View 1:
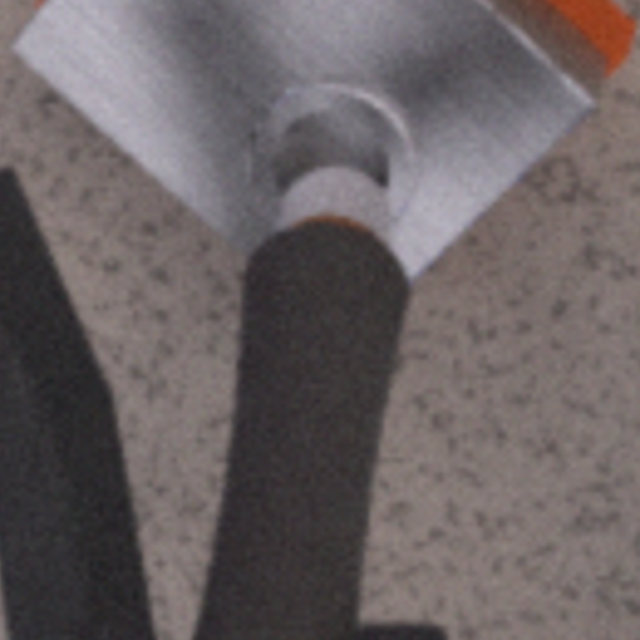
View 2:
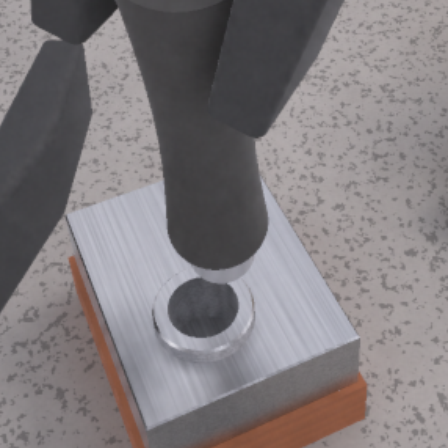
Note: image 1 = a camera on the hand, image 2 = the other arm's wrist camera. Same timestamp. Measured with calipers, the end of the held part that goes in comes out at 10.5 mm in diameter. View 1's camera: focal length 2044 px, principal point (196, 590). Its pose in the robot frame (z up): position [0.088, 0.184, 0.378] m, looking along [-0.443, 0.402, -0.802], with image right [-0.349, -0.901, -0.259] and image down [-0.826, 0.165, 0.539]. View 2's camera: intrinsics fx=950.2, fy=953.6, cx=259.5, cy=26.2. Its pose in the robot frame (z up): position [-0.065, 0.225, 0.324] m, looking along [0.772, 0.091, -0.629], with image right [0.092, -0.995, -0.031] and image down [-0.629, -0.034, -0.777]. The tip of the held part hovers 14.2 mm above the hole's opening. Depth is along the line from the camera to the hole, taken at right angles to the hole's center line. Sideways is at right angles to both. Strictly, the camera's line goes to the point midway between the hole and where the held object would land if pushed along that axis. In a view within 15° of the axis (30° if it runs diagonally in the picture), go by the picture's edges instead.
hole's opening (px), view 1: (330, 168)
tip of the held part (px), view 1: (337, 211)
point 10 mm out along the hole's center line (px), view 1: (309, 207)
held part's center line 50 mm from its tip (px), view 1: (281, 602)
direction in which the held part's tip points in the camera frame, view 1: [0.13, -0.73, 0.67]
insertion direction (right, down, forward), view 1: [0.26, -0.54, 0.80]
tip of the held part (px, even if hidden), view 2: (221, 252)
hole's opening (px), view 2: (203, 306)
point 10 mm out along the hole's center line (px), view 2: (198, 269)
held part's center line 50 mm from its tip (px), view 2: (198, 79)
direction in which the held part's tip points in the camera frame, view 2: [0.02, 0.59, 0.81]
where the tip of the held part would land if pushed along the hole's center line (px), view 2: (226, 306)
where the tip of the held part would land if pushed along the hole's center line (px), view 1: (366, 155)
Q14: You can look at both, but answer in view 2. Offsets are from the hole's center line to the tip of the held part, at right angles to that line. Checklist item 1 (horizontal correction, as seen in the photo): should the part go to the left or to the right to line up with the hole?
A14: Left
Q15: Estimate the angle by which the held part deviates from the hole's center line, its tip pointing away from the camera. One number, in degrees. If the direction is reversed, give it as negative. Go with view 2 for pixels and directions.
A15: +15
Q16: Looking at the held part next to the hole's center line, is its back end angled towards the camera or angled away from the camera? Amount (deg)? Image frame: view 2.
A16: towards, 15°
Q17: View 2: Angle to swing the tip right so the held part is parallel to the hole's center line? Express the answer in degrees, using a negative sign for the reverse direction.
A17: -1
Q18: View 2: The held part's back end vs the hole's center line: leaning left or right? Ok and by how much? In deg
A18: left, 1°
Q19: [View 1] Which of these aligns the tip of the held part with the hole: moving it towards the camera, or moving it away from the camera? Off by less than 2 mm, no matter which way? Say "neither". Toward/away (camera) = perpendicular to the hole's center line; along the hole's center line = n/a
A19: away
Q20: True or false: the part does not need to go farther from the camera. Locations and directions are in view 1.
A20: False
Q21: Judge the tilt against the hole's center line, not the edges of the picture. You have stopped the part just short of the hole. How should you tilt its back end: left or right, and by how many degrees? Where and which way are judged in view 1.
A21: Left, 12°
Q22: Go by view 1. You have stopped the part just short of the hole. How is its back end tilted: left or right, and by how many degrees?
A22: Right, 12°
